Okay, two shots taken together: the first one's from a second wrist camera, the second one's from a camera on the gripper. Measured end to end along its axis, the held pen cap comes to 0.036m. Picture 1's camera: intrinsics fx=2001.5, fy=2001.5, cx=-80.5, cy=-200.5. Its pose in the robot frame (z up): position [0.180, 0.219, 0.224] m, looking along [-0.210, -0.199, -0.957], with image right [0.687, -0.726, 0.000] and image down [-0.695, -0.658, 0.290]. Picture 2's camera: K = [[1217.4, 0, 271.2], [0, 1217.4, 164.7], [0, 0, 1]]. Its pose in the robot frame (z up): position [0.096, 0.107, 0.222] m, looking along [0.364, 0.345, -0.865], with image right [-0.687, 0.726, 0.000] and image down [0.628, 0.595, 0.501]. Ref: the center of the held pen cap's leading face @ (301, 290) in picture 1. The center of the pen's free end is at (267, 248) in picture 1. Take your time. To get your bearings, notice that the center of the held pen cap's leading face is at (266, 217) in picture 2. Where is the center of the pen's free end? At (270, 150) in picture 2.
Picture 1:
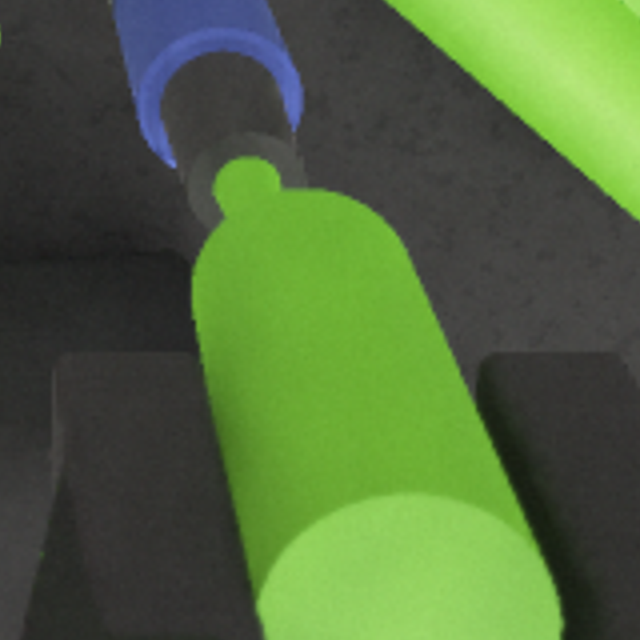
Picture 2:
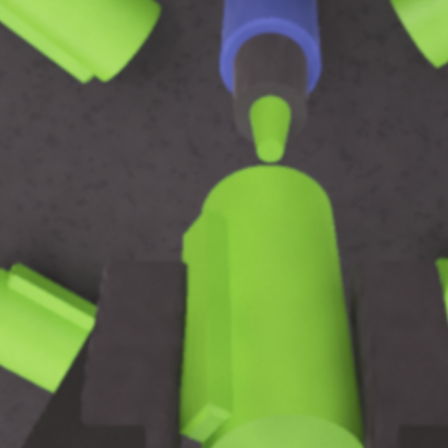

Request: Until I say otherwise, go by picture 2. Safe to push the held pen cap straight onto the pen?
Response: Not yet. Tilt the held pen cap's back end 2.8° to the left and 4.9° toward the viewer, pivoting on its leading end. Shift the held pen cap 2.7 mm toward the viewer. Then guide it straight on.
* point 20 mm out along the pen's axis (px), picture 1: (323, 418)
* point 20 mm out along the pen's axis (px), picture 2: (270, 248)
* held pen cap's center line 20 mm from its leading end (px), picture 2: (276, 345)
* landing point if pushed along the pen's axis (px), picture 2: (266, 170)
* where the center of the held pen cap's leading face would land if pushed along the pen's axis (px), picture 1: (275, 214)
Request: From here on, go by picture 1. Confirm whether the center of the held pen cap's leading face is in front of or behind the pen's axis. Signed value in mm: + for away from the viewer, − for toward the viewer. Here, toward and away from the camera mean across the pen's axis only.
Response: -2.4
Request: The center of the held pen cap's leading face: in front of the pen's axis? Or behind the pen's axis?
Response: in front
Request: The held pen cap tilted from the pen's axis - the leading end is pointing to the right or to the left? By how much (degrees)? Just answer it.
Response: 1.0° right
